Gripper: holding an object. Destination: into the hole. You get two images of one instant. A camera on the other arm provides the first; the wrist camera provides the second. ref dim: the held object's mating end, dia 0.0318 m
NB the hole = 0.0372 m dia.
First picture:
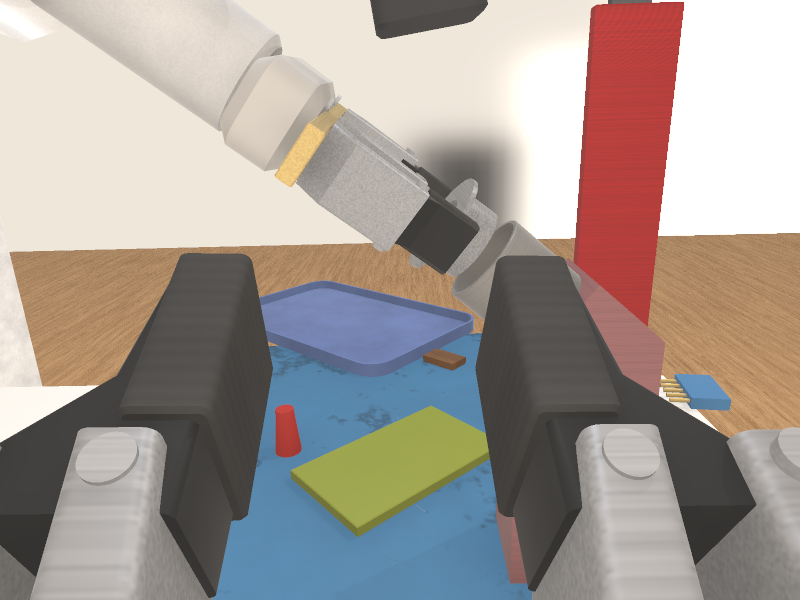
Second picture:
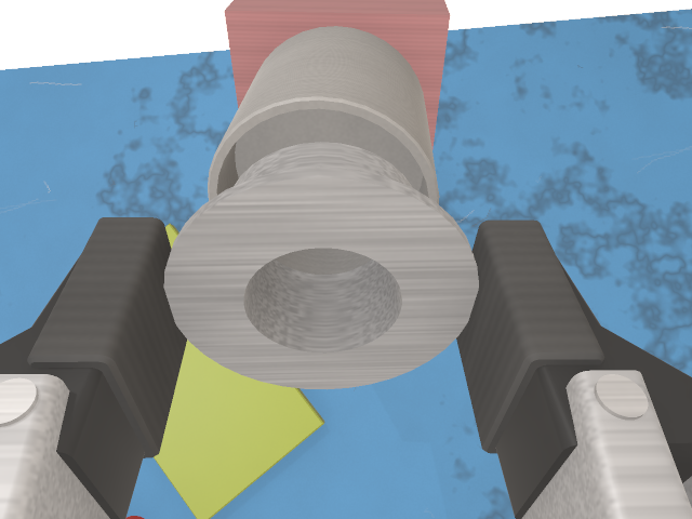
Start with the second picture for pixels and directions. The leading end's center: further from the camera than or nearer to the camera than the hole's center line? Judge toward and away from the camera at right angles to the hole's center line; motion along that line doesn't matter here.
nearer

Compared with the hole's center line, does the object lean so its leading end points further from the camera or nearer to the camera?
nearer

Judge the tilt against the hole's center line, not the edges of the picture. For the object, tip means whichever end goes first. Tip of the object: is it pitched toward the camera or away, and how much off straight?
Toward, 3°

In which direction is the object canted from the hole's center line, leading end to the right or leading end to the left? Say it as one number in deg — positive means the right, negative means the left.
-5

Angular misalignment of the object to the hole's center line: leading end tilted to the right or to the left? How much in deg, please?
5 deg left

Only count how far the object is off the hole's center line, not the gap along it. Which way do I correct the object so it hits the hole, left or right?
left

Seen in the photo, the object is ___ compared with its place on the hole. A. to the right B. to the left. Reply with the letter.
A

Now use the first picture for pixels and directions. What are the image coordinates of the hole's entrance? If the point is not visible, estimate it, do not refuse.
[482, 257]

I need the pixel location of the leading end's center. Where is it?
[472, 244]

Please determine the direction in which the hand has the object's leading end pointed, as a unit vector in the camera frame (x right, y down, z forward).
[0.81, 0.54, 0.25]

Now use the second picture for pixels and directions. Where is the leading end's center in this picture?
[323, 227]

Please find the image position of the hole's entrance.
[322, 209]

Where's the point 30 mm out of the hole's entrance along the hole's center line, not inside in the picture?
[301, 341]

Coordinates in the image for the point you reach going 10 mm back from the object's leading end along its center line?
[323, 271]

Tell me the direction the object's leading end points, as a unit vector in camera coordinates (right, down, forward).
[-0.03, -0.69, 0.72]

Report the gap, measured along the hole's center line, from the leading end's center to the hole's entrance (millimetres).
7.1

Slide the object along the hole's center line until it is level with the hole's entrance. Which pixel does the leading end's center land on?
[327, 203]

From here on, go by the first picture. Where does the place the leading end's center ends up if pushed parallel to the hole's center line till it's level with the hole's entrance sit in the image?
[484, 255]

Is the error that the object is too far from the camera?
No

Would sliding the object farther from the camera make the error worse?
No
